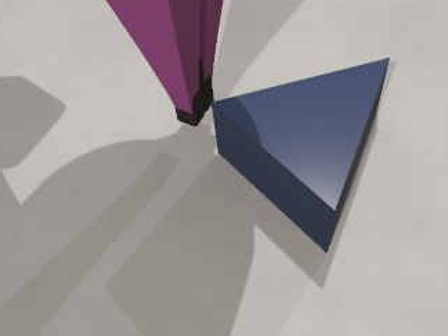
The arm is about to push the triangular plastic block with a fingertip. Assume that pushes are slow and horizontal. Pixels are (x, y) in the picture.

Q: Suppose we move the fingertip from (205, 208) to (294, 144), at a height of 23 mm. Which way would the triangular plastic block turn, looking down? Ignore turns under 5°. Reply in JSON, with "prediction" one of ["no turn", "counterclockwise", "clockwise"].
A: {"prediction": "no turn"}
